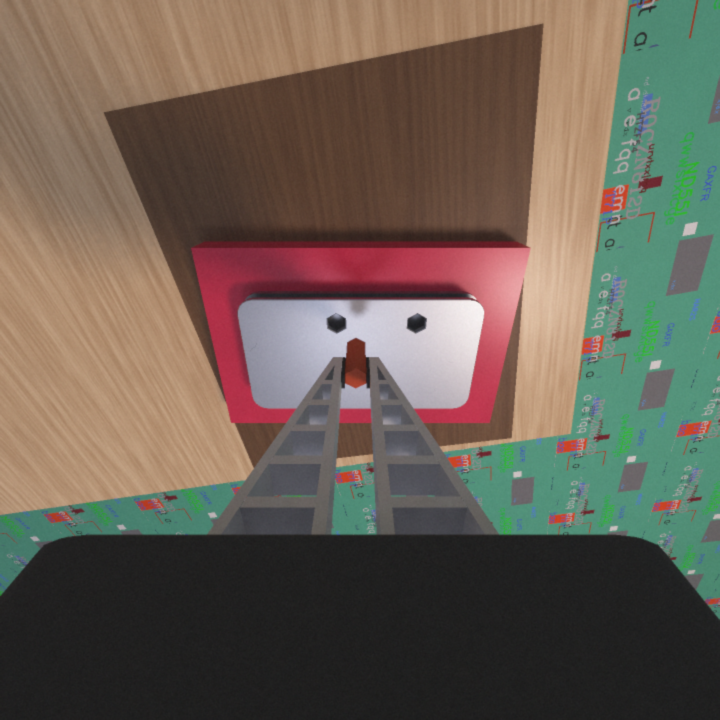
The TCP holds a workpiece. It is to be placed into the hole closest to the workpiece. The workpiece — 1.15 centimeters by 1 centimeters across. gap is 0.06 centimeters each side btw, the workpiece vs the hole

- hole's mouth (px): (336, 323)
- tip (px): (356, 346)
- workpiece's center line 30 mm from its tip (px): (355, 375)
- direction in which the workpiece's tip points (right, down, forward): [0.00, -0.48, 0.88]
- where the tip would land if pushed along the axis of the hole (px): (356, 325)

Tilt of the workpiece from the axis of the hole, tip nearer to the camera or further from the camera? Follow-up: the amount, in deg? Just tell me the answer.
nearer, 0.3 degrees

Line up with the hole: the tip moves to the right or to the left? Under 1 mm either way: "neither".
left

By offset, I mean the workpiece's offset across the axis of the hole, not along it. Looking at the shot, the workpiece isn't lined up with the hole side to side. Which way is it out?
Right
